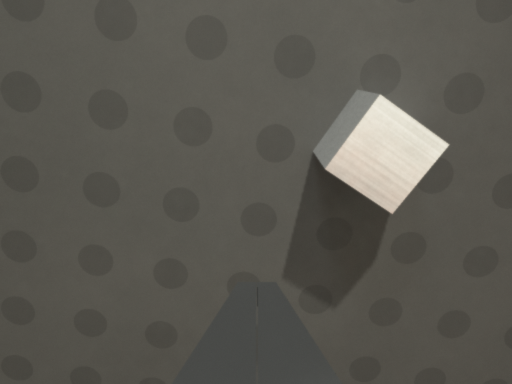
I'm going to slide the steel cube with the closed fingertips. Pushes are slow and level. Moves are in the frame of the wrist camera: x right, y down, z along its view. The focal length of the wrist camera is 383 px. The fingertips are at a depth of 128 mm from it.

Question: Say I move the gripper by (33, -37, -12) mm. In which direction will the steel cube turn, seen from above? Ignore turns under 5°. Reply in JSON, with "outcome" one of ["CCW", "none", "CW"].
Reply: {"outcome": "CCW"}

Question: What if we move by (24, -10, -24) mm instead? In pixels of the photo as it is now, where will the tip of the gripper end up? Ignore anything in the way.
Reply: (343, 275)
